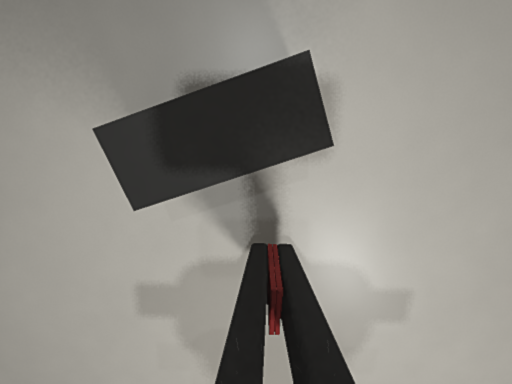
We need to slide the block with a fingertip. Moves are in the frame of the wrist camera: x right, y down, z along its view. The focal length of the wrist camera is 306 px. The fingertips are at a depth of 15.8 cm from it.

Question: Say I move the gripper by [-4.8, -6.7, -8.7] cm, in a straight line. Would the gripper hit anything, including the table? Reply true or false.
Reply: true

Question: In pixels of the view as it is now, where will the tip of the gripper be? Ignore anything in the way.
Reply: [84, 62]

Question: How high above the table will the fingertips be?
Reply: 7.6 cm

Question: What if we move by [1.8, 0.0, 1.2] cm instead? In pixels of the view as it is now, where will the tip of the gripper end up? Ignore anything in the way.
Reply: [302, 257]

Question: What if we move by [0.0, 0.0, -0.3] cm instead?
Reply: [271, 263]

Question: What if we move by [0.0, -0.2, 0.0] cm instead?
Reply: [271, 258]

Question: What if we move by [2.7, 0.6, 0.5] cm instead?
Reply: [320, 271]

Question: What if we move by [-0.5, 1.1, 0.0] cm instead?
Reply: [262, 284]
